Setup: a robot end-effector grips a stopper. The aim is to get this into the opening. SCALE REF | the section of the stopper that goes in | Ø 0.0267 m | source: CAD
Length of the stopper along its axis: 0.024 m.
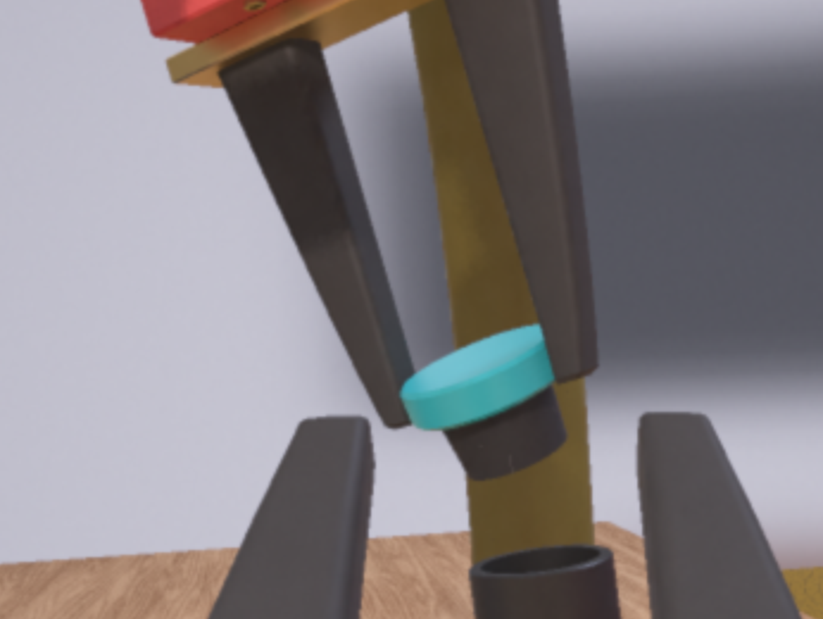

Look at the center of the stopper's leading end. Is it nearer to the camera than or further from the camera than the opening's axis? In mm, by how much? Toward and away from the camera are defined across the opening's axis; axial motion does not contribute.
Unclear from this view: probably between 5.0 mm nearer and 7.0 mm further. I'd look again from closer, or from another side.
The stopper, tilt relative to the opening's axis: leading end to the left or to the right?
right
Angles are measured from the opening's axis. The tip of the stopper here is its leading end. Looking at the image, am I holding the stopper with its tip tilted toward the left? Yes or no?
No
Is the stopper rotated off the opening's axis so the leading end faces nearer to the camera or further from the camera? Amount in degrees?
further, 10 degrees
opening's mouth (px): (540, 559)
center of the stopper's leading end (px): (517, 455)
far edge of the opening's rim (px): (538, 549)
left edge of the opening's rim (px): (480, 567)
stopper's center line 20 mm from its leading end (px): (483, 375)
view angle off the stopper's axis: 74 degrees
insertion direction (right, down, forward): [0.13, 0.99, 0.11]
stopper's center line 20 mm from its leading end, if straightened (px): (505, 367)
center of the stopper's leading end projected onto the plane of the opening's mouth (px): (531, 560)
